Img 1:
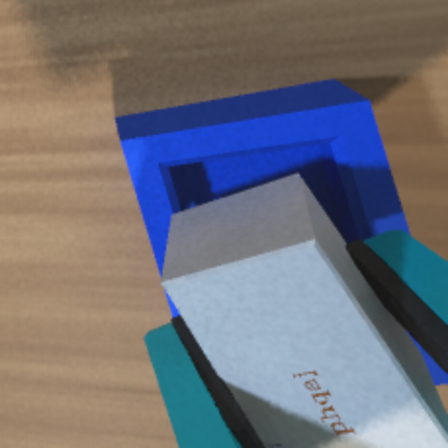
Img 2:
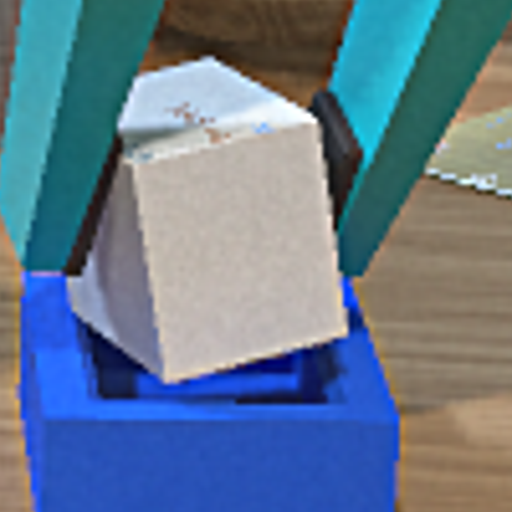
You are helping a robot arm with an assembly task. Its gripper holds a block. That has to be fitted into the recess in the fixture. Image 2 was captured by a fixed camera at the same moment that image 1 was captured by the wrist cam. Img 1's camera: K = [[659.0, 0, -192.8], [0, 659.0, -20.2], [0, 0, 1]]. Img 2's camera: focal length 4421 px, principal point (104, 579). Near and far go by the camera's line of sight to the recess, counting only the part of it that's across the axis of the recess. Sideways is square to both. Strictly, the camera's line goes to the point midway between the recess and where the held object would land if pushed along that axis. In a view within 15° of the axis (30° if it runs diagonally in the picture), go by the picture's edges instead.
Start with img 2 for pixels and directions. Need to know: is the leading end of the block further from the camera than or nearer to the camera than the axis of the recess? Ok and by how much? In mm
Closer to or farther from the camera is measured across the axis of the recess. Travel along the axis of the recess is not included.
nearer, 2.2 mm

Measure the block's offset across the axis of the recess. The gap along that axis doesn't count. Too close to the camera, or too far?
Too close.

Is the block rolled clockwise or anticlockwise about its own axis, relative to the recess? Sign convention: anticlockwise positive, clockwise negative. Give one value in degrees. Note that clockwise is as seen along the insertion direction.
+16.1

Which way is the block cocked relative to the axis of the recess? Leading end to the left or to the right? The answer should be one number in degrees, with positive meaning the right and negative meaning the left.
+10.8
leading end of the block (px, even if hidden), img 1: (286, 277)
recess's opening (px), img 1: (277, 254)
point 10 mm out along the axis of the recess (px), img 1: (298, 288)
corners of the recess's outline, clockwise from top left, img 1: (169, 169), (333, 145), (394, 347), (224, 355)
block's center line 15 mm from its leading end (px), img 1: (296, 334)
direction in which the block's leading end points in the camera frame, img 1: [0.53, -0.12, 0.84]
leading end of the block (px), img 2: (207, 326)
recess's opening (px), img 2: (203, 343)
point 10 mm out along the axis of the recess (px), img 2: (208, 247)
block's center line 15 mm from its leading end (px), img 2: (185, 181)
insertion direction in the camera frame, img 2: [-0.04, 0.92, 0.39]
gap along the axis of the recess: 2.6 mm
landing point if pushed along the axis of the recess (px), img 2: (206, 351)
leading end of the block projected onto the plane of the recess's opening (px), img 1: (281, 268)
